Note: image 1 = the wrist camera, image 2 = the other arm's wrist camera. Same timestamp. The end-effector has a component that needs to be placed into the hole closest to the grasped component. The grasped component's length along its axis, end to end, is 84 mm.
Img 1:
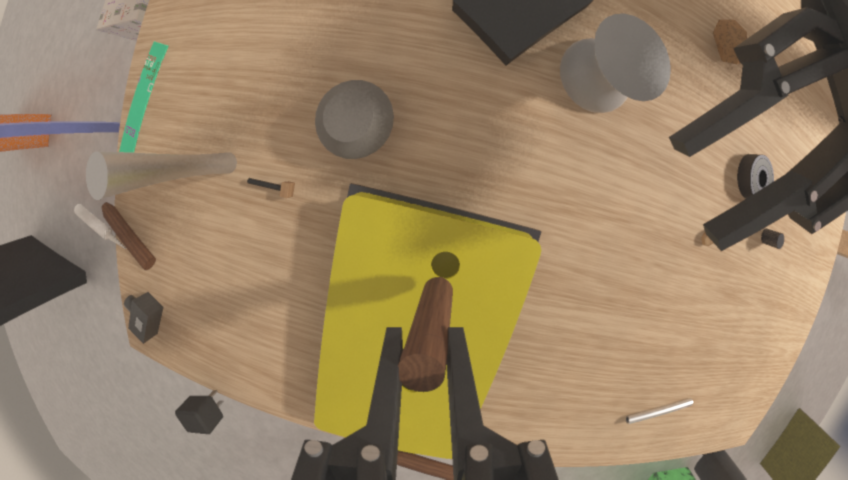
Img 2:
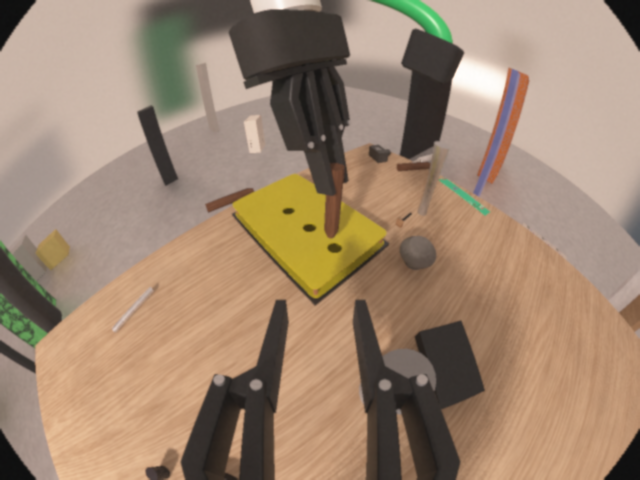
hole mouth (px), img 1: (445, 265)
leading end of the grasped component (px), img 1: (439, 284)
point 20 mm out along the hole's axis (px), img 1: (445, 277)
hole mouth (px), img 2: (334, 247)
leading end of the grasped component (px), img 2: (330, 235)
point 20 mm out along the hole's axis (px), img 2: (335, 234)
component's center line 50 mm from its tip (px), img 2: (333, 197)
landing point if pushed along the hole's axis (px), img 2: (330, 242)
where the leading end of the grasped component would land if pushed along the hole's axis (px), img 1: (439, 277)
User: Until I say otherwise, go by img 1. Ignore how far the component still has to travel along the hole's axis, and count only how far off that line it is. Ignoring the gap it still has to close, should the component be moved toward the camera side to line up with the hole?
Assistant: Yes
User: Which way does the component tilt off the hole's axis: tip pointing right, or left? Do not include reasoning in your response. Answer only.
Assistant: right
